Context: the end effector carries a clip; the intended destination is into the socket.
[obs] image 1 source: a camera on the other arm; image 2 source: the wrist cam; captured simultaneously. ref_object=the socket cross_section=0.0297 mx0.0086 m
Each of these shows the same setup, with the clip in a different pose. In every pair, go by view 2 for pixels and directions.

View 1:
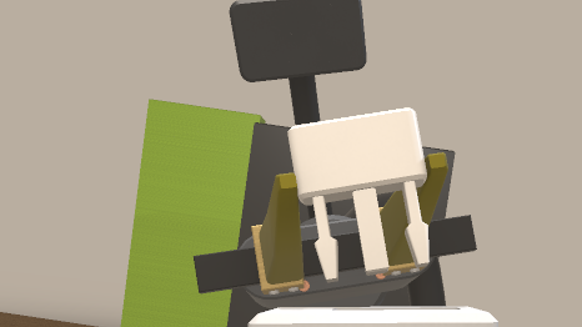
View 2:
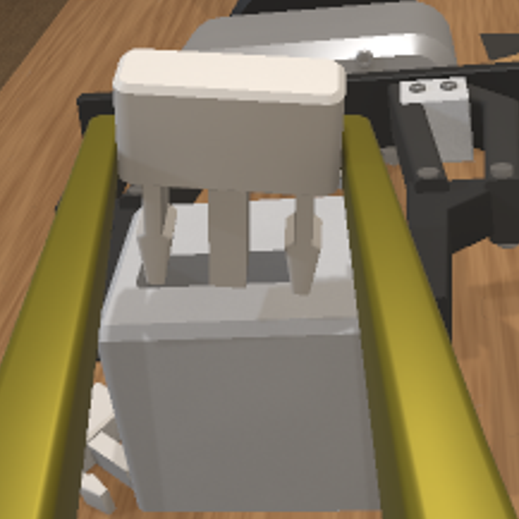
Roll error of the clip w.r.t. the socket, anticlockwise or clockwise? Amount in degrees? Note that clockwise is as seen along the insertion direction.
1° anticlockwise
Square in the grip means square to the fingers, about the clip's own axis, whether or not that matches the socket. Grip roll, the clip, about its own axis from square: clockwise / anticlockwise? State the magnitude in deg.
5° clockwise
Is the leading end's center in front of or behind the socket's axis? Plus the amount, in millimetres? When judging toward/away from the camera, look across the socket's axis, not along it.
12 mm in front
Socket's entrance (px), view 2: (221,268)
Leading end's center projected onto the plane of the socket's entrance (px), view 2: (237,313)

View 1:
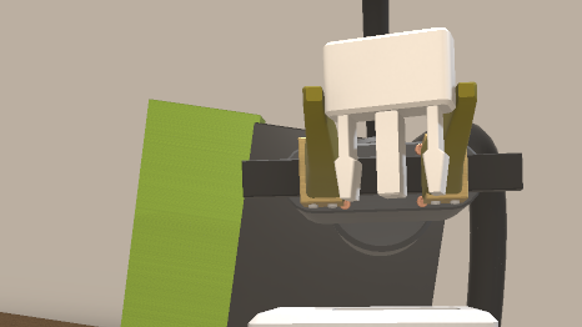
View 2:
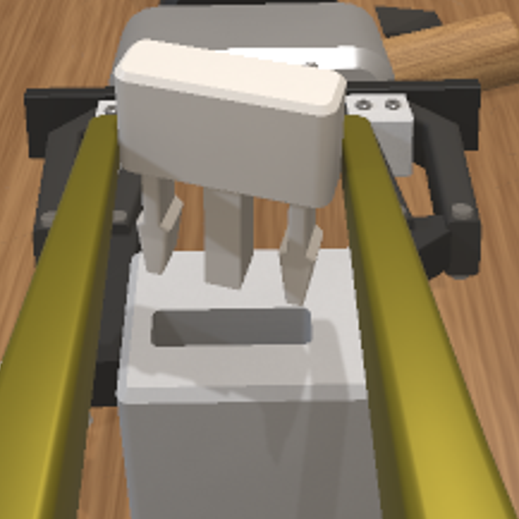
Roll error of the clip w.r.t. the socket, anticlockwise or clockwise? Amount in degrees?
16° clockwise
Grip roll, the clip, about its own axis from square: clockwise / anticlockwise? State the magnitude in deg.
16° clockwise
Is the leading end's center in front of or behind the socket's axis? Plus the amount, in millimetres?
14 mm in front
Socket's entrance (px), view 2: (231,326)
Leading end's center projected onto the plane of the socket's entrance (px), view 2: (233,388)
